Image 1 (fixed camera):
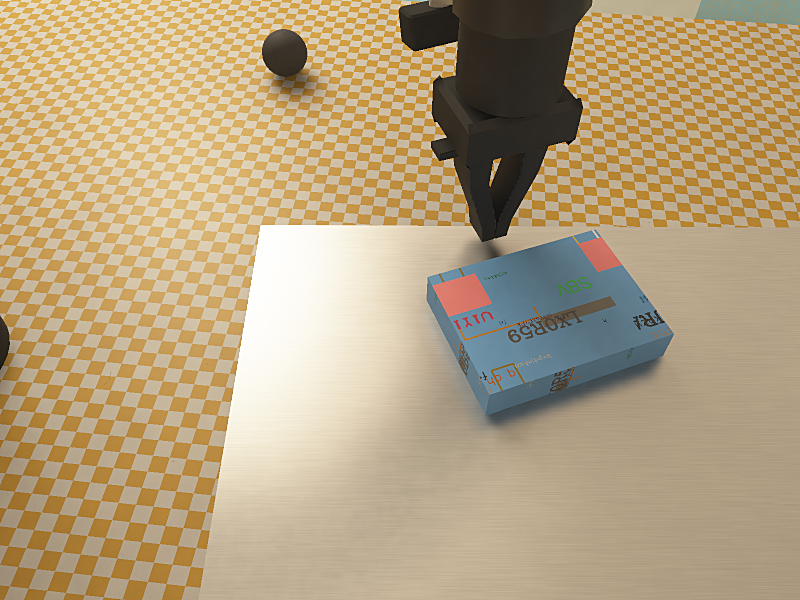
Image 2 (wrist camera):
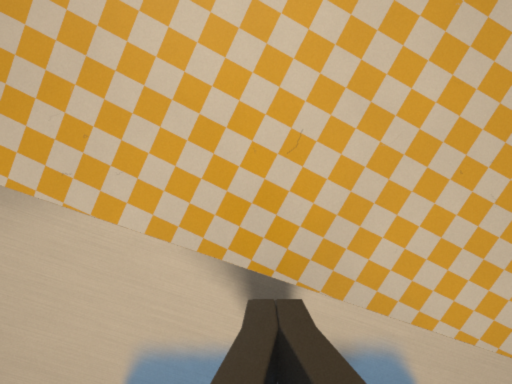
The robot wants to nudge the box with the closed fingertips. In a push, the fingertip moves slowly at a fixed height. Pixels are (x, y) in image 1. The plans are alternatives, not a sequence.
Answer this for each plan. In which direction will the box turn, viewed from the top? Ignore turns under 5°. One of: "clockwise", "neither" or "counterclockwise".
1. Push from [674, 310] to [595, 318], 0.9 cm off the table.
neither
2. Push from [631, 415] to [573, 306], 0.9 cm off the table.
counterclockwise
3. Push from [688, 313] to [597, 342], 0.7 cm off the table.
clockwise
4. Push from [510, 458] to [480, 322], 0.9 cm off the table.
clockwise
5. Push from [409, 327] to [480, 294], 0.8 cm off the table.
clockwise
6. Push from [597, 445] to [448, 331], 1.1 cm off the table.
clockwise
